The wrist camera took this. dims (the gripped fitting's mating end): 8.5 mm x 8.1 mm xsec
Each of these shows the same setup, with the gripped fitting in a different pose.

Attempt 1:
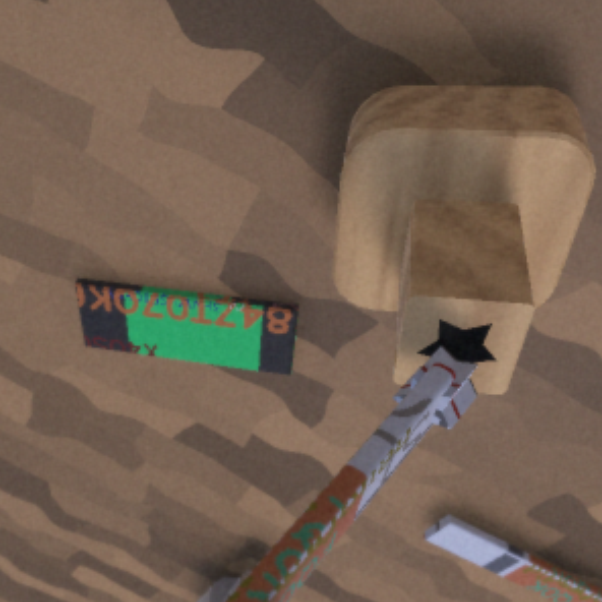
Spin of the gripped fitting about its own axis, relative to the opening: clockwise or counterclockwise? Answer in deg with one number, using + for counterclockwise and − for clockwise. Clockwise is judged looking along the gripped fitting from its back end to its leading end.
-6
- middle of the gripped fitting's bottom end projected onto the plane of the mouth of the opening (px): [452, 354]

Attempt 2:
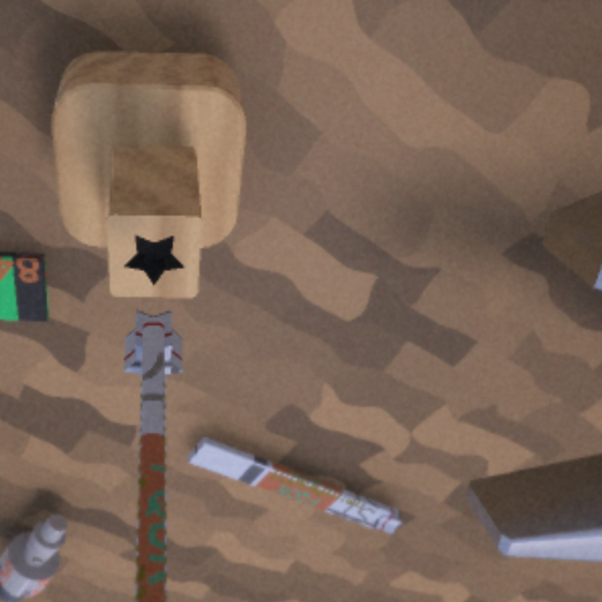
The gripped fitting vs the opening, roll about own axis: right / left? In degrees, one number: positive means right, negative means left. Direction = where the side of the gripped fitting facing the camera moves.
0
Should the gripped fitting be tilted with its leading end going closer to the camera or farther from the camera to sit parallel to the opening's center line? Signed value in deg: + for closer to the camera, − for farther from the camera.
0
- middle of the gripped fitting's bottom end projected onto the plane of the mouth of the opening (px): [154, 258]

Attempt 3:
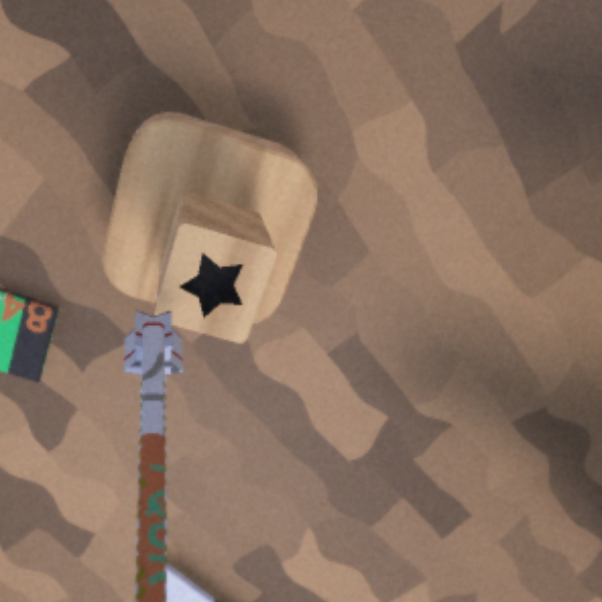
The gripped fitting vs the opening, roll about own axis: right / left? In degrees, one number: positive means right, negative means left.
-14
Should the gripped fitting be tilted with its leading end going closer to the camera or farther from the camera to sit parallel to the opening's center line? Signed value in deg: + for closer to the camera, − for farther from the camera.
-17
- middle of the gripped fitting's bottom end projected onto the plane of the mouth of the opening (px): [155, 314]

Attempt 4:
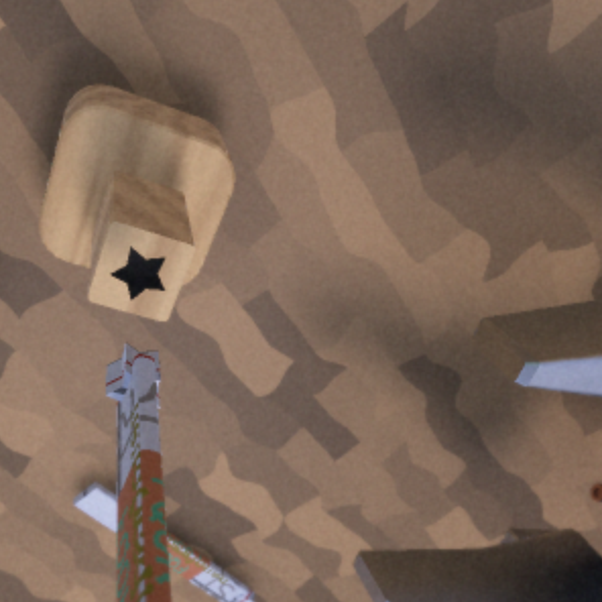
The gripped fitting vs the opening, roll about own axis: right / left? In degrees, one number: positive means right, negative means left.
0
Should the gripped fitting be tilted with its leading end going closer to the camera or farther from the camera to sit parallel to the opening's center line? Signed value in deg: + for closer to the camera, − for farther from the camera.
0
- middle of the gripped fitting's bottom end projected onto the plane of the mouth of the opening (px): [132, 296]

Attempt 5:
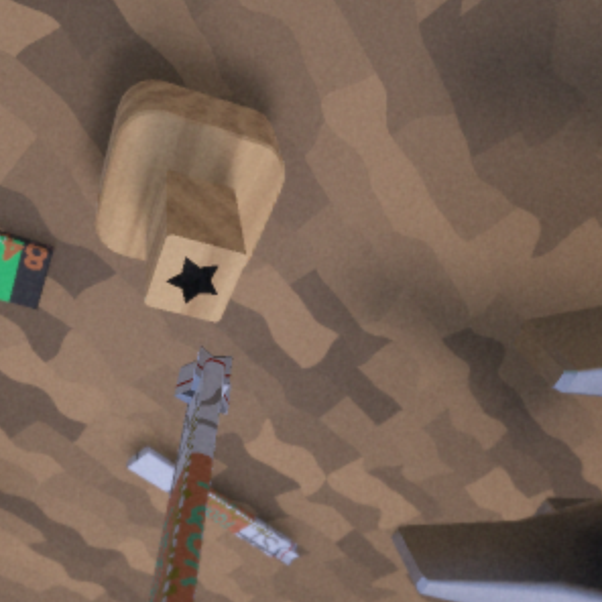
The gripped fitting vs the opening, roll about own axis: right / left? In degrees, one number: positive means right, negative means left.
0
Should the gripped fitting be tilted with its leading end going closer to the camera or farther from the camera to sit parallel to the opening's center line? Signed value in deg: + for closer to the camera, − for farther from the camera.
8
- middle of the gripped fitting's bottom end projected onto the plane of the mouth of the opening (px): [200, 269]

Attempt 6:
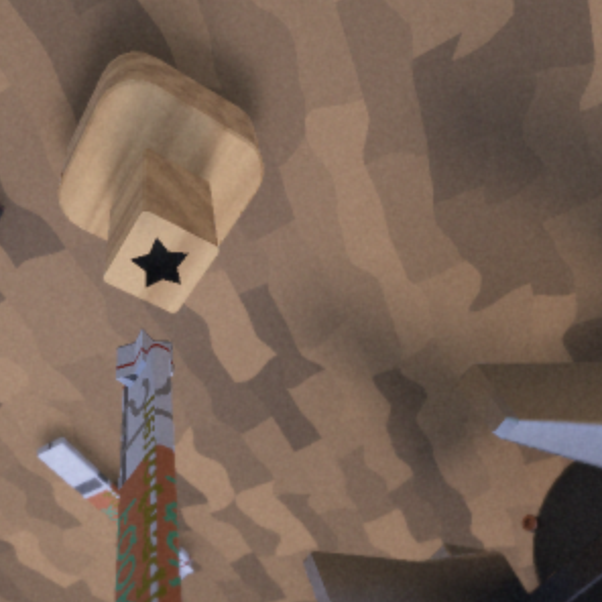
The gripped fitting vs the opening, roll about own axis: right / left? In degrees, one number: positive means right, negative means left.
0
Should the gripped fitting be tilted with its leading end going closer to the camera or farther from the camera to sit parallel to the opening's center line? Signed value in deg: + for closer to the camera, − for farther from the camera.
3
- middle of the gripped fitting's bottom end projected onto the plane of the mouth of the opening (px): [146, 268]

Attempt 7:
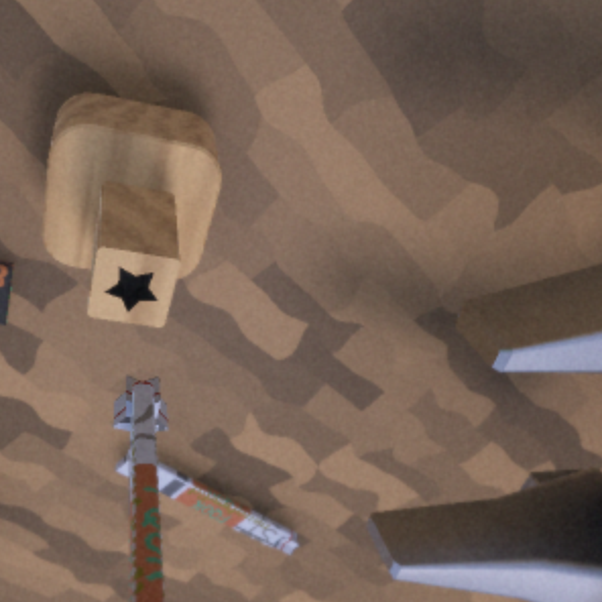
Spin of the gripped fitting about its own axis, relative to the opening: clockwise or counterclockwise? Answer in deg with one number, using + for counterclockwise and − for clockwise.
6
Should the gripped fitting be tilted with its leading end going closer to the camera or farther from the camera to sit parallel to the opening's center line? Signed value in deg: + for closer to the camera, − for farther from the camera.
13
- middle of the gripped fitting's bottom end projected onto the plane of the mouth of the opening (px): [140, 290]

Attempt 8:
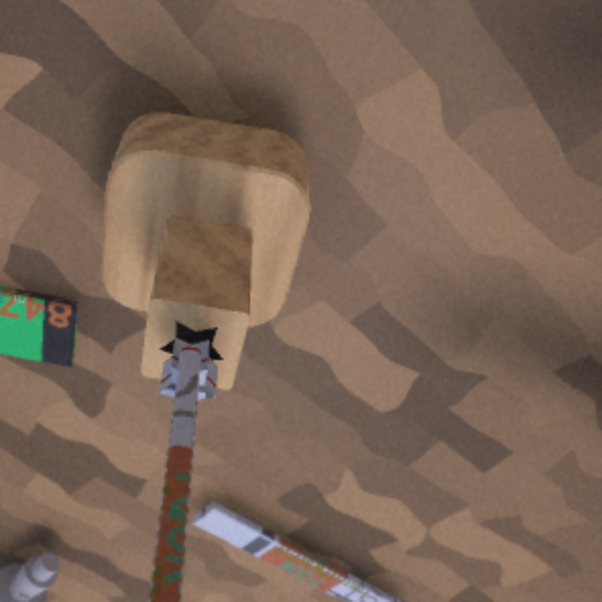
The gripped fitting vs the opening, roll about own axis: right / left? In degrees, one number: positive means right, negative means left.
-5
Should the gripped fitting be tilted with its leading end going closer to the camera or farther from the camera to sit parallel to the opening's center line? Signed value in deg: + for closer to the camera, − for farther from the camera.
5
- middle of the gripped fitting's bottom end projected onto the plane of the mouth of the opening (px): [192, 344]
